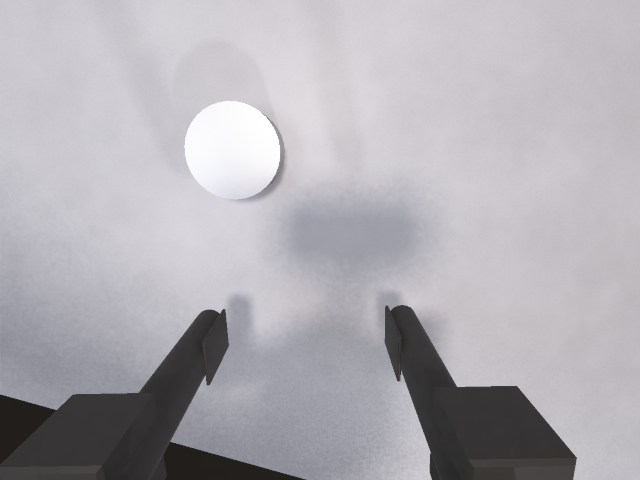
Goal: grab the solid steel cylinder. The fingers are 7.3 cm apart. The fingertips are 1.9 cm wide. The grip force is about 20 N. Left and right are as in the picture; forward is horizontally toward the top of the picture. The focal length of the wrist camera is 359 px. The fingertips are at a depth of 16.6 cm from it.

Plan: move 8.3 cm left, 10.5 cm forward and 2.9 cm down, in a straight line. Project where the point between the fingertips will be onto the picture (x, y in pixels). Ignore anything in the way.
[132, 94]

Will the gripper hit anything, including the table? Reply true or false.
false

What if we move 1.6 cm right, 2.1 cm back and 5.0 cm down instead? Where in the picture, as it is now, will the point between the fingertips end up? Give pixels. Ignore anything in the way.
[336, 319]

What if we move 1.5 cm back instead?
[306, 355]
